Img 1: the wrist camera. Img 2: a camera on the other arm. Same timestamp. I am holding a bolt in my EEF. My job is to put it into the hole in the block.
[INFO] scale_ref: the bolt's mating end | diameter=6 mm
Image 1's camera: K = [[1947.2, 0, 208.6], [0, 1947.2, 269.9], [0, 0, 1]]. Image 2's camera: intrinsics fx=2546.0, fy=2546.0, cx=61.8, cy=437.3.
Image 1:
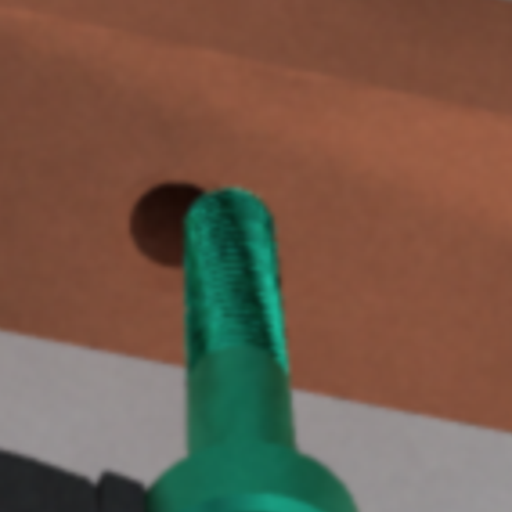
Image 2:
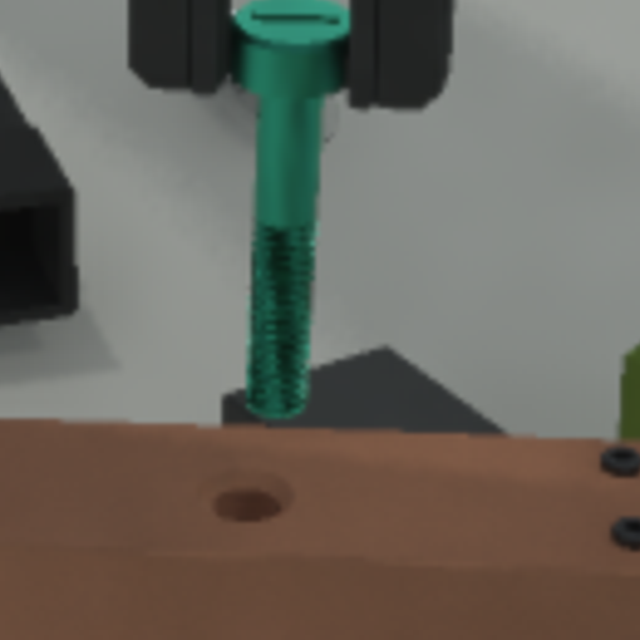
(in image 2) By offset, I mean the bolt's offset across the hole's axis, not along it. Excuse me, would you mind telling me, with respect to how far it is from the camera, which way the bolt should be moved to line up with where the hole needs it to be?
Nearer the camera

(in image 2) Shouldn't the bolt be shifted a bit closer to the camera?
Yes

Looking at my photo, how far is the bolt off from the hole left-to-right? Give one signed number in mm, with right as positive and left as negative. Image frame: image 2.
+2.7 mm

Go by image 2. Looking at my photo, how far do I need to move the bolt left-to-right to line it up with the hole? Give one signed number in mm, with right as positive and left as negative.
-2.7 mm

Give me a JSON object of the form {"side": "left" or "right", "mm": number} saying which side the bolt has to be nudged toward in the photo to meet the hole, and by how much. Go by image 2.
{"side": "left", "mm": 2.7}

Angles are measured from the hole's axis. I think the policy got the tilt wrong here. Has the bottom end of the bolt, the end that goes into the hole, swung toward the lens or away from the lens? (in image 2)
away

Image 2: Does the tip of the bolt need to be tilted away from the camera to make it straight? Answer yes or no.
no
